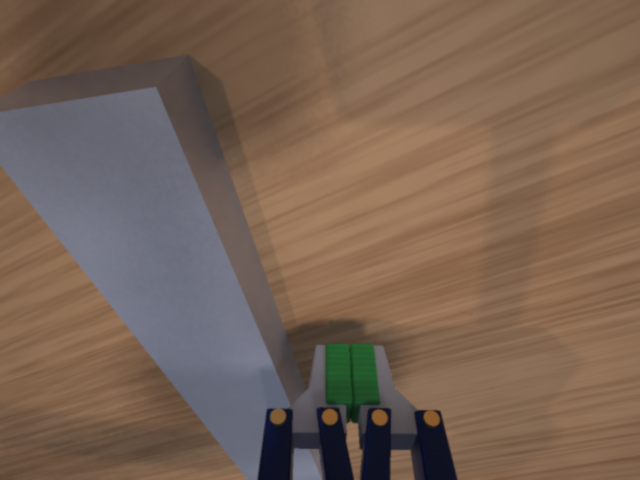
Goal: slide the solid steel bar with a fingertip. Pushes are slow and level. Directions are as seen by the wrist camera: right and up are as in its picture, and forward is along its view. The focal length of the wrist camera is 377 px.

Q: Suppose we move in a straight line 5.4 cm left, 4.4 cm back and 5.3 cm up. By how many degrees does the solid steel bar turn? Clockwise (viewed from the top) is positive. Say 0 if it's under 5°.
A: -14

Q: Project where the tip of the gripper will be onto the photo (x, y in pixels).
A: [136, 190]

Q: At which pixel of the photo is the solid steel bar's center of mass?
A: [232, 357]

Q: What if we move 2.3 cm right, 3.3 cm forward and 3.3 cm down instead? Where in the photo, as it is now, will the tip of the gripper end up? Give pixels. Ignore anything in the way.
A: [395, 407]

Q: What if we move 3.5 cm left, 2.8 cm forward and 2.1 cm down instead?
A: [262, 383]
